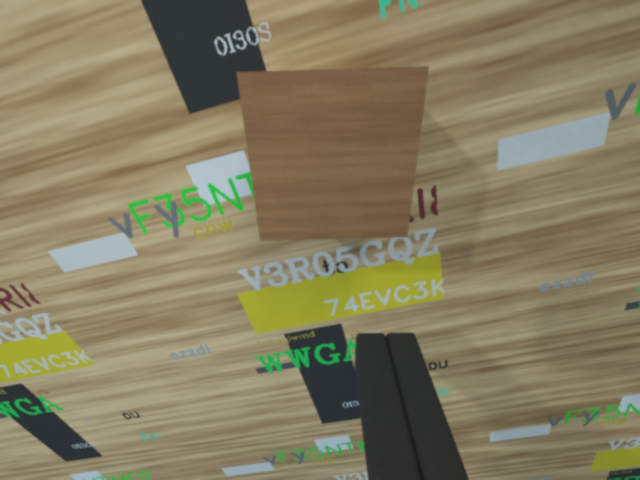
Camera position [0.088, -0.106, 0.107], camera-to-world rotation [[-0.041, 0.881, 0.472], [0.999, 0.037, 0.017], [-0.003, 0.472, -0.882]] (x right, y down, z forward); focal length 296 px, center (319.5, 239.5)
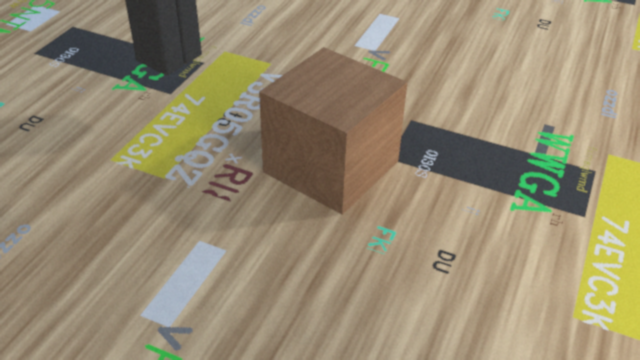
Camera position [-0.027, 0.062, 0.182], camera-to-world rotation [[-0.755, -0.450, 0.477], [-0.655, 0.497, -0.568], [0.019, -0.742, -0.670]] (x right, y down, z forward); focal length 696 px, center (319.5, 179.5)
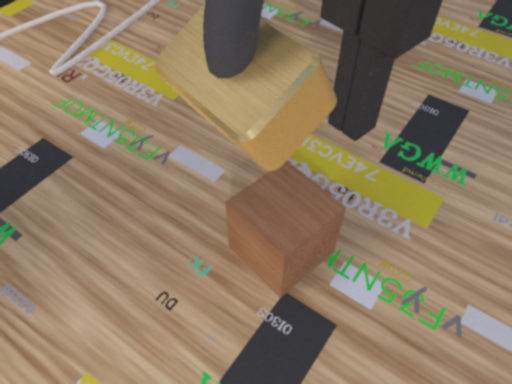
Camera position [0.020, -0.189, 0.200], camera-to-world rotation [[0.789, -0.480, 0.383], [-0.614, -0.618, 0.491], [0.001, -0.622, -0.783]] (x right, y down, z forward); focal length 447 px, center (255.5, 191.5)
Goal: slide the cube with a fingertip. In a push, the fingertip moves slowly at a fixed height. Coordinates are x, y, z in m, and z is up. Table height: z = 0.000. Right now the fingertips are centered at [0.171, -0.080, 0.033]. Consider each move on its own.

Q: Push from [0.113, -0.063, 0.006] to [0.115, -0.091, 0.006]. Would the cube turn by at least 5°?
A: Yes.

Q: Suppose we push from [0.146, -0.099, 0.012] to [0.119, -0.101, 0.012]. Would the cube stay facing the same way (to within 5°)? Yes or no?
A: Yes

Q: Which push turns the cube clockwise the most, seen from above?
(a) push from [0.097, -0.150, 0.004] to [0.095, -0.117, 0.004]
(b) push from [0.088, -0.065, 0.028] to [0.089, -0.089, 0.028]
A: (a)

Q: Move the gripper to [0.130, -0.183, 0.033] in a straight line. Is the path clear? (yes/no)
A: yes

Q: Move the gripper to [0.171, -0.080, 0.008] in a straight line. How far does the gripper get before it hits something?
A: All the way

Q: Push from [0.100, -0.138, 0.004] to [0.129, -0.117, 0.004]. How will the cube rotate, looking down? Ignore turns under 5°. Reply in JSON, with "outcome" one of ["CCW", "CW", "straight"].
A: {"outcome": "CCW"}

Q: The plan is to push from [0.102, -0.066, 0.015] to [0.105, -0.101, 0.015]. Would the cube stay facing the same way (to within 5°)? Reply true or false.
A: true

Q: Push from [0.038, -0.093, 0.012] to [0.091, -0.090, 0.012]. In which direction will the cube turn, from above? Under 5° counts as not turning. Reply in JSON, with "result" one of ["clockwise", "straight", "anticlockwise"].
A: {"result": "clockwise"}
